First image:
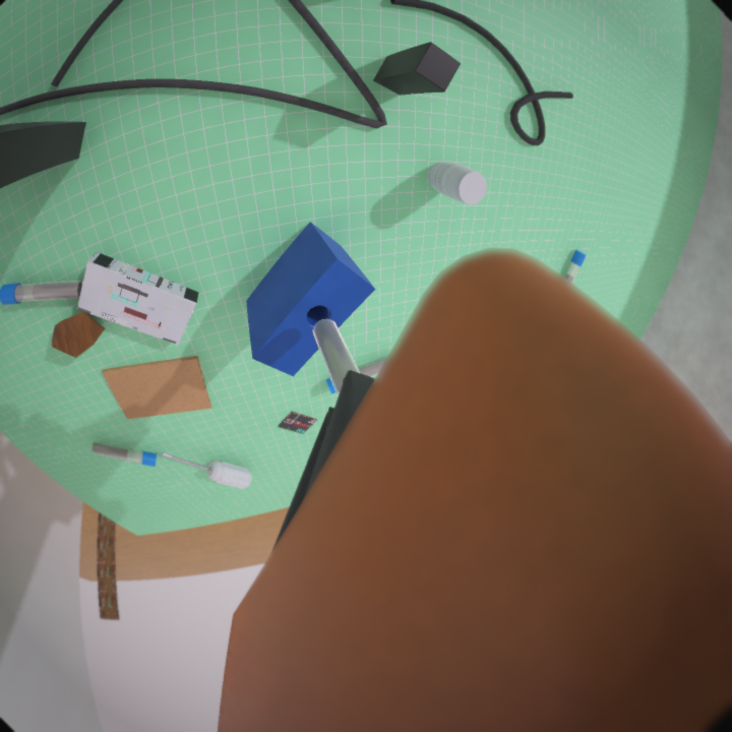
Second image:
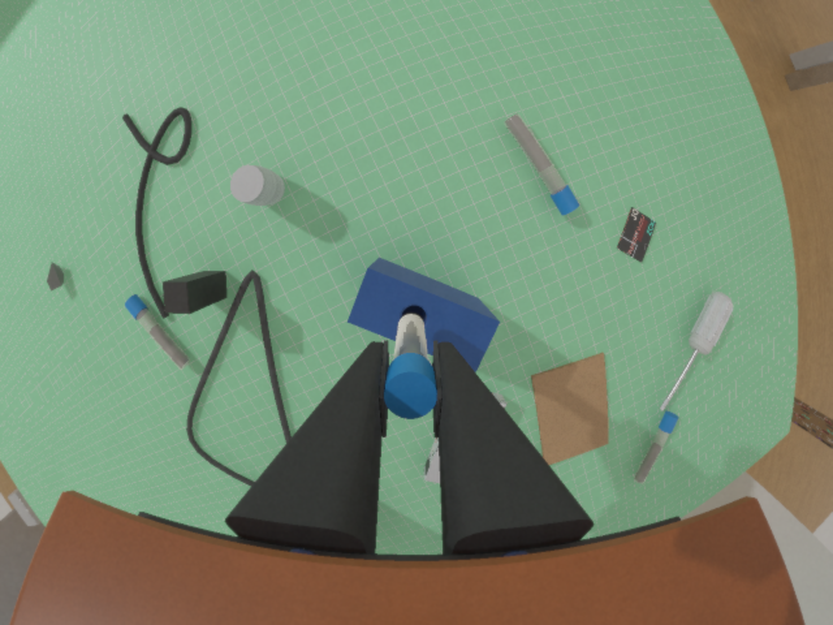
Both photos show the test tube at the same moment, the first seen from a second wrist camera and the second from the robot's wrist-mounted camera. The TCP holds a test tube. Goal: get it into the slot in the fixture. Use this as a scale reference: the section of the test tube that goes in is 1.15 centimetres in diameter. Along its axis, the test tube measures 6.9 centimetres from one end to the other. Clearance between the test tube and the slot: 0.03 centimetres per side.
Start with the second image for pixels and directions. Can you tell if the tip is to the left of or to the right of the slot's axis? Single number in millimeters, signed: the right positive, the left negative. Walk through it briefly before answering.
Tip at [411, 326], slot at [414, 318]
Gap along the axis ≈ 11.9 mm
Pushed straight in, it lands at [411, 319]
Its miss has a component of 2.9 px to the left
Scale that way ≈ 2.13 px/mm
Offset = 2.9 / 2.13 = 1.4 mm
Answer: -1.4
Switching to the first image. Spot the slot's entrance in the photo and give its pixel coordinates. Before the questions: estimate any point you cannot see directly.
[318, 316]
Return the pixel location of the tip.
[324, 328]
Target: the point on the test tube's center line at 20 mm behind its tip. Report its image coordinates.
[336, 355]
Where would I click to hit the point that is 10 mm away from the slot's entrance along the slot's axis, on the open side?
[323, 328]
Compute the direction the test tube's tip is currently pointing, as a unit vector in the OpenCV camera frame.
[-0.33, -0.65, 0.68]
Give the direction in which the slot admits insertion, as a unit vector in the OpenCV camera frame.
[-0.33, -0.65, 0.68]
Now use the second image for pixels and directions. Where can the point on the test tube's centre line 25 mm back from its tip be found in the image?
[411, 344]
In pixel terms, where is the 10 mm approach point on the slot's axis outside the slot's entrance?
[414, 323]
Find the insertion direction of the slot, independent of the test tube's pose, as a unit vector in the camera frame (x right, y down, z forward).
[0.00, -0.24, 0.97]
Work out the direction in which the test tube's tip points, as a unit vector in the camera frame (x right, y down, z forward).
[0.00, -0.24, 0.97]
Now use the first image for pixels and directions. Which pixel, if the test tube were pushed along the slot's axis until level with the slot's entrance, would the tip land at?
[318, 314]
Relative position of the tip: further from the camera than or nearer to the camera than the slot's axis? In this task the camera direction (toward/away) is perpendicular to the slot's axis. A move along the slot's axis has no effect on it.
Nearer
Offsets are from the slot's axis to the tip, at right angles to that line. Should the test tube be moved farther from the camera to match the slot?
Yes
